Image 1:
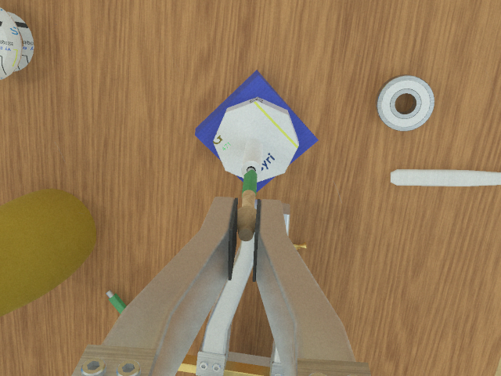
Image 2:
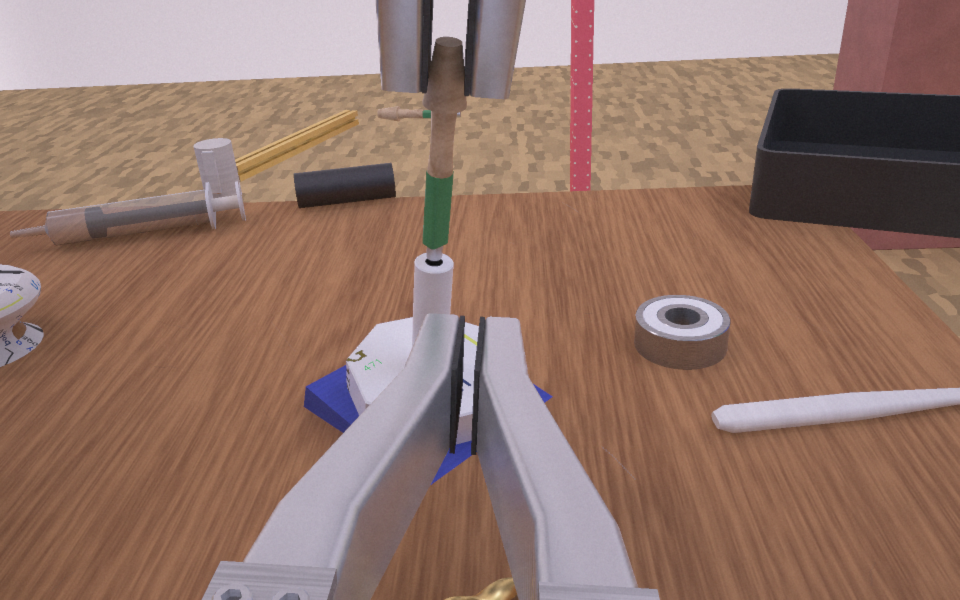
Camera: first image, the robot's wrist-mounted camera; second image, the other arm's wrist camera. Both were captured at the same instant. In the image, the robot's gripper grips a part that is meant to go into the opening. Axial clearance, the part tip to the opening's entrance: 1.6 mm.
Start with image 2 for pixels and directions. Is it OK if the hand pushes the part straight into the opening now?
No. Tilt the part's back end 4 degrees away from the viewer, pivoting on its tip. Then slide it straight in.
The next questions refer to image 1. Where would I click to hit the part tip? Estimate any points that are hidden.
[250, 171]
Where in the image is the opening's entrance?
[251, 170]
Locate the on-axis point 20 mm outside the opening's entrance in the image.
[249, 185]
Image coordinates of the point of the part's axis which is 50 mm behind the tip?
[246, 220]
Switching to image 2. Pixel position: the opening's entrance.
[434, 261]
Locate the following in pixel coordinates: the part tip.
[434, 256]
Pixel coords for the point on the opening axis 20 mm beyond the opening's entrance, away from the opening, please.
[437, 199]
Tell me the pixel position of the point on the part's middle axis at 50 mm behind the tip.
[445, 90]
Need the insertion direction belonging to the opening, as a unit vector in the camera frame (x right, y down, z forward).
[-0.07, 0.81, 0.58]
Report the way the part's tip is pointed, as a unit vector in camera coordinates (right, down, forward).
[-0.09, 0.77, 0.63]
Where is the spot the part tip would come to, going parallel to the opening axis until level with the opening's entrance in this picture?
[434, 261]
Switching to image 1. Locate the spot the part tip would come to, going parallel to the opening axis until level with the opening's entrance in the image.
[251, 170]
